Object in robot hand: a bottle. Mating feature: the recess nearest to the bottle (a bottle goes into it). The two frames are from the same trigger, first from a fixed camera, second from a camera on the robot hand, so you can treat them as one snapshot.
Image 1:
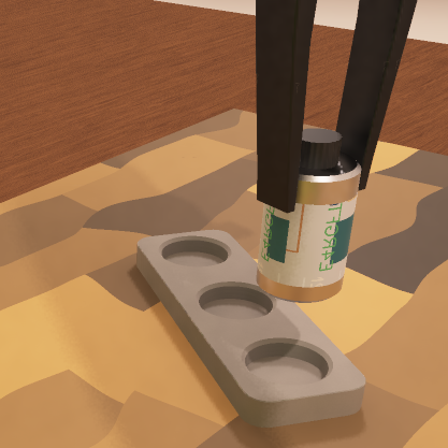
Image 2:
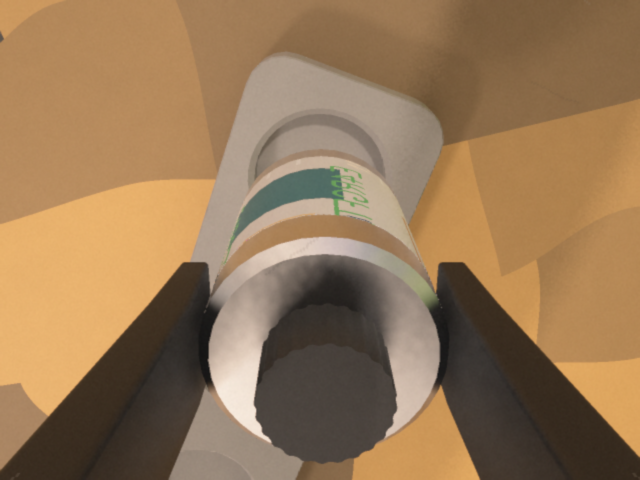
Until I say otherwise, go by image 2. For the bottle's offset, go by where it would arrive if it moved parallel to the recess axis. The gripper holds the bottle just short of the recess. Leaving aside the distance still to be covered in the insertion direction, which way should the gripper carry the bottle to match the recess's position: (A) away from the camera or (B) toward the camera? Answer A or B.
A

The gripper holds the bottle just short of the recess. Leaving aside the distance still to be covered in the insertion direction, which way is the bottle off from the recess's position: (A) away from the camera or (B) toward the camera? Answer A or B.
B
